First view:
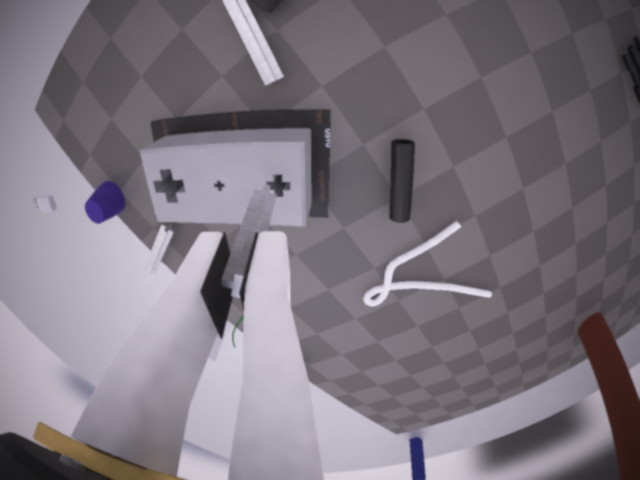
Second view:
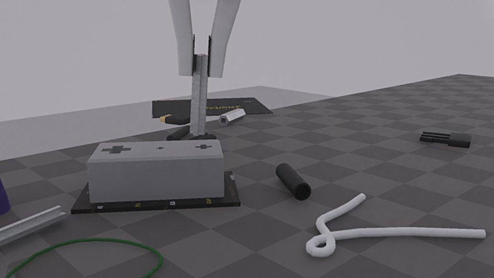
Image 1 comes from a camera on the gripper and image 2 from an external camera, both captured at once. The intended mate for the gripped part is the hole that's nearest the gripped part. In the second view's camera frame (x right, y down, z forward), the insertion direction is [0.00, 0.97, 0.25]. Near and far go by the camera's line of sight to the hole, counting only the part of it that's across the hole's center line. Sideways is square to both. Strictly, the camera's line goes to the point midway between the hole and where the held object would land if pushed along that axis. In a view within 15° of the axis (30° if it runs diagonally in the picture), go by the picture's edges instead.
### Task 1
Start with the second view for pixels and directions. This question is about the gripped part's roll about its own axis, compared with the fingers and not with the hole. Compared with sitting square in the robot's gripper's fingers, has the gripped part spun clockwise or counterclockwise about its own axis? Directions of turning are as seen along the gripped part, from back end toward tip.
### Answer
Clockwise
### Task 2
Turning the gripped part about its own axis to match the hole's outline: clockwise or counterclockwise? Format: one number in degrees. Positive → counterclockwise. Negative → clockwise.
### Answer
+18
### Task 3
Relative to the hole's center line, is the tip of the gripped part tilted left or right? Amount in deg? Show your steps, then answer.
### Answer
Tip at (197, 133)
50 mm back along its center line: (200, 68)
If it were straight, that would be at (195, 68)
The difference has a component of 5.0 px right
At about 1.36 px/mm, that's 5.0 / 1.36 = 3.7 mm
Its back end leans asin(3.7 / 50) = 4° that way, so its tip points left
Answer: 4 deg left
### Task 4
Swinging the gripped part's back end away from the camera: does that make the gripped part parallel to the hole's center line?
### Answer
Yes
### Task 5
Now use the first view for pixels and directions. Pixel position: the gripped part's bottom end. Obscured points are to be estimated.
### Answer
(265, 194)
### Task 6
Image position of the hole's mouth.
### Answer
(278, 185)
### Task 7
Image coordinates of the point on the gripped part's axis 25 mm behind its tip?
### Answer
(255, 224)
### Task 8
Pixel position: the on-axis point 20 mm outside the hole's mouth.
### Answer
(269, 203)
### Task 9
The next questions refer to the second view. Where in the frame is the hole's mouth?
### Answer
(203, 146)
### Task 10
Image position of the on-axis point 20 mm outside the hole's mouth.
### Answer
(202, 121)
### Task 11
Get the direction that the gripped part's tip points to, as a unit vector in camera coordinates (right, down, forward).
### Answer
[-0.08, 0.95, 0.31]
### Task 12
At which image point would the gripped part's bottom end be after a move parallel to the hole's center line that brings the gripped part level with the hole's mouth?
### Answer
(197, 146)
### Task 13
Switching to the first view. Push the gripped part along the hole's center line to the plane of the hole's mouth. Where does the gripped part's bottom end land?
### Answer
(269, 185)
